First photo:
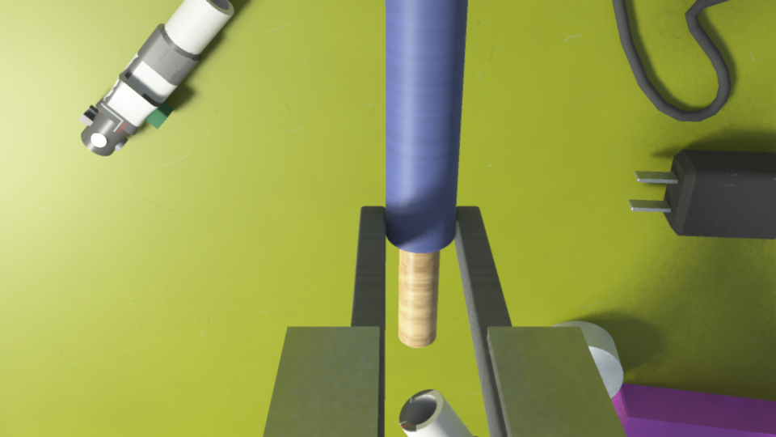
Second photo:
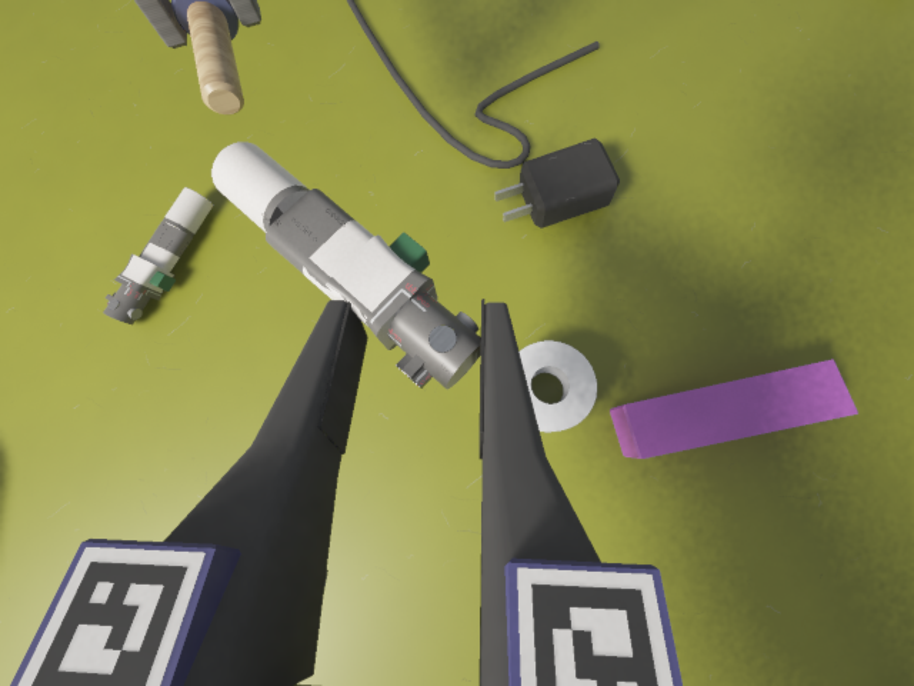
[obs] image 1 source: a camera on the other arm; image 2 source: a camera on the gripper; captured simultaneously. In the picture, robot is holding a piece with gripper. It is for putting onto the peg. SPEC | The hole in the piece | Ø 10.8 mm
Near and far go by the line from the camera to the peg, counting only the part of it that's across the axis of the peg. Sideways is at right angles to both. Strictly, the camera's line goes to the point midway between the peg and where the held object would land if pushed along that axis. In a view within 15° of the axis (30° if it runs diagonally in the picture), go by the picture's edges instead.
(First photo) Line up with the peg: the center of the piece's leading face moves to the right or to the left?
Left
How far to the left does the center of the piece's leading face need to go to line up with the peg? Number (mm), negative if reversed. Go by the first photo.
1.6
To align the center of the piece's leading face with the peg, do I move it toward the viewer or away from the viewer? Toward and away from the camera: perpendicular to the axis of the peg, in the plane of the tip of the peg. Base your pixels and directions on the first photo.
Away
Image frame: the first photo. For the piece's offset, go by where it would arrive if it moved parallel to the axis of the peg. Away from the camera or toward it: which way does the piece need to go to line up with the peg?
away
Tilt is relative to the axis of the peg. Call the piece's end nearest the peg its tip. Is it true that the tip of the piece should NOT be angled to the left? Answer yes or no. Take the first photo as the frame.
yes
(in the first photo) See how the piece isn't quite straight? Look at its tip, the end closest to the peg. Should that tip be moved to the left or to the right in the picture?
Right
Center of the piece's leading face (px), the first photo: [420, 409]
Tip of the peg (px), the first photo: [417, 338]
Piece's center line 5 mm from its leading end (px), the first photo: [429, 420]
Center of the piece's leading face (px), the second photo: [240, 170]
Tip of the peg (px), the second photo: [224, 102]
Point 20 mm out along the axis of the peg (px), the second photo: [235, 158]
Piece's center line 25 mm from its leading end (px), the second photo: [303, 224]
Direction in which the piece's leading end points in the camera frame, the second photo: [-0.74, -0.63, 0.21]
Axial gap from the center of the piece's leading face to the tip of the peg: 26.0 mm
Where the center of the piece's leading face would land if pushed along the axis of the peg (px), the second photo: [225, 95]
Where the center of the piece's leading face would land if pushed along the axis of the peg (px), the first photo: [423, 342]
